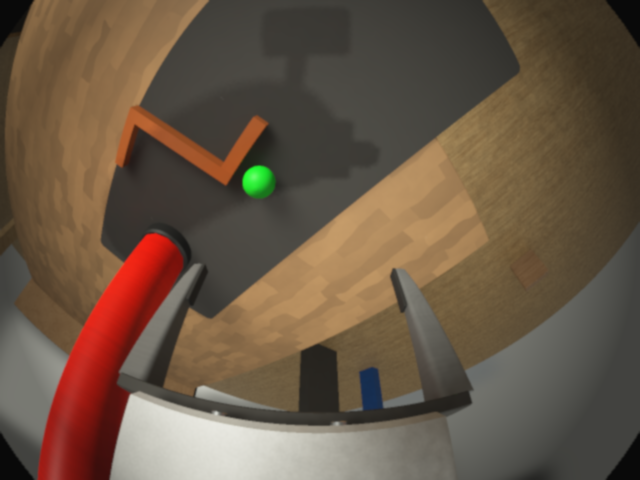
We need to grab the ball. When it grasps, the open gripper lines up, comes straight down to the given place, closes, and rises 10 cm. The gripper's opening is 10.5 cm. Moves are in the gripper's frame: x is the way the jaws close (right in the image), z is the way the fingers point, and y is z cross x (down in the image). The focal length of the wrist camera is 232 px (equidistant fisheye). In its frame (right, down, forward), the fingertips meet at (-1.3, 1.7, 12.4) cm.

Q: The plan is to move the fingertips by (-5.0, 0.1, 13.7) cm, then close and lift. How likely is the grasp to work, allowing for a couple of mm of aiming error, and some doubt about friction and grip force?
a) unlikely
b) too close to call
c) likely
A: c

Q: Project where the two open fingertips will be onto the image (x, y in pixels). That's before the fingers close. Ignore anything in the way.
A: (214, 179) and (309, 177)

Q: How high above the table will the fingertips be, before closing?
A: 2.1 cm

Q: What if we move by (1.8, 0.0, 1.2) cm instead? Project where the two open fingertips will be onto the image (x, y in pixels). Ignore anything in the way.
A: (240, 254) and (412, 257)

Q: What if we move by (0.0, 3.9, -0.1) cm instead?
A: (223, 309) and (377, 313)

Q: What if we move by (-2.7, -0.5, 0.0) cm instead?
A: (168, 259) and (344, 266)

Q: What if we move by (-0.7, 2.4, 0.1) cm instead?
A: (208, 292) and (370, 298)
